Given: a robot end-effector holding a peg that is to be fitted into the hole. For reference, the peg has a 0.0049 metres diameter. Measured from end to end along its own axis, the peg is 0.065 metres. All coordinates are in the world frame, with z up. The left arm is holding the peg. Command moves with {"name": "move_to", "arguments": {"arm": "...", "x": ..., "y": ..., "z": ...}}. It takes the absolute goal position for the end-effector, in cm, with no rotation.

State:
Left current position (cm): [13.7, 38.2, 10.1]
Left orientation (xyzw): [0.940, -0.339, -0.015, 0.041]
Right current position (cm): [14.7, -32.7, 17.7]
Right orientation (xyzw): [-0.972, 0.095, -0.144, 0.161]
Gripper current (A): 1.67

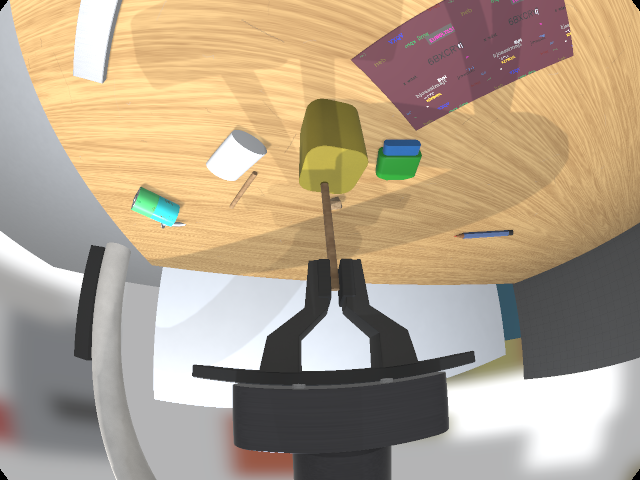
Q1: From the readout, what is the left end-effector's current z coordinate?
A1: 10.1

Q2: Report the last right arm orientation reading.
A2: [-0.972, 0.095, -0.144, 0.161]

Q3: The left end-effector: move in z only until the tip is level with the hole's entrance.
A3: {"name": "move_to", "arguments": {"arm": "left", "x": 13.7, "y": 38.2, "z": 10.0}}
